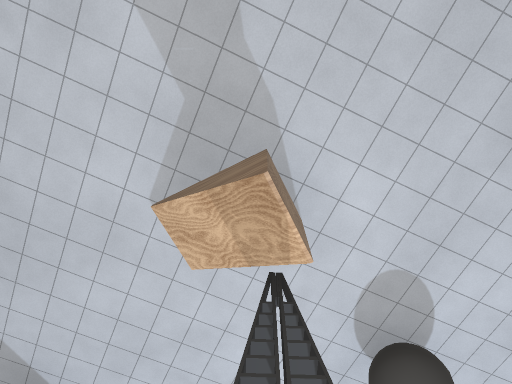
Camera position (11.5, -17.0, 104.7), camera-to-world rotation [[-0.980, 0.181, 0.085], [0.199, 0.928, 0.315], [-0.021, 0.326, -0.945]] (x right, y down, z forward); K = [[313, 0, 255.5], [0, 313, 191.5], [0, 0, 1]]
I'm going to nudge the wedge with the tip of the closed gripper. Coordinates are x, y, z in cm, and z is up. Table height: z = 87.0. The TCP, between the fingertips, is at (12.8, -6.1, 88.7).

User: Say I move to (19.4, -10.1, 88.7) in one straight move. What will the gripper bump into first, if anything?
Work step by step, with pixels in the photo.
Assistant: Path of the gripper's tip: (275, 276) to (152, 237)
Height above the table: 1.7 cm to 1.7 cm
After 2.1 cm, a finger hits the wedge at (233, 267).
Answer: The wedge

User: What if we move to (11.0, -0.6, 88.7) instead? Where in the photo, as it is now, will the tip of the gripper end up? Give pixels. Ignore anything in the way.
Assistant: (318, 344)

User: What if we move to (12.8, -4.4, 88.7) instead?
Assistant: (280, 301)
